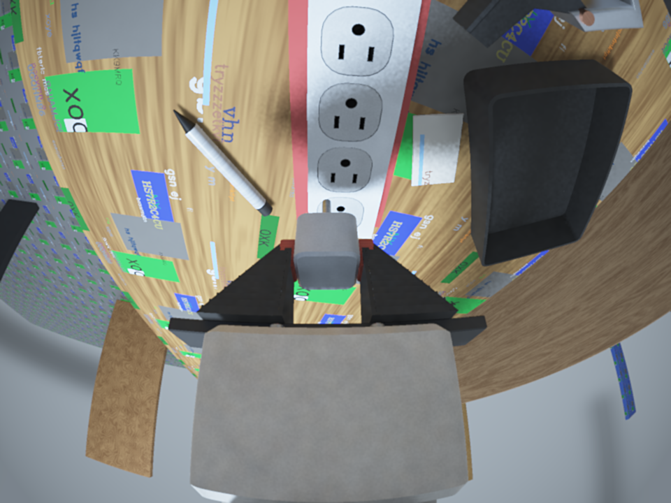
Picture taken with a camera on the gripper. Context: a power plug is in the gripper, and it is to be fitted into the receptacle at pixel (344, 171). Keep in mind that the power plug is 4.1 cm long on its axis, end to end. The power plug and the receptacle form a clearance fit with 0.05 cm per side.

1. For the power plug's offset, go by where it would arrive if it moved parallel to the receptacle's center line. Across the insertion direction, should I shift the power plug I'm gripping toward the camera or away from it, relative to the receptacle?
I should shift it toward the camera.
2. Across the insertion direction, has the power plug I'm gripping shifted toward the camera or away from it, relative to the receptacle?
It has shifted away from the camera.
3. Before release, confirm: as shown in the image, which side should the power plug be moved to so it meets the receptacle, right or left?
Right
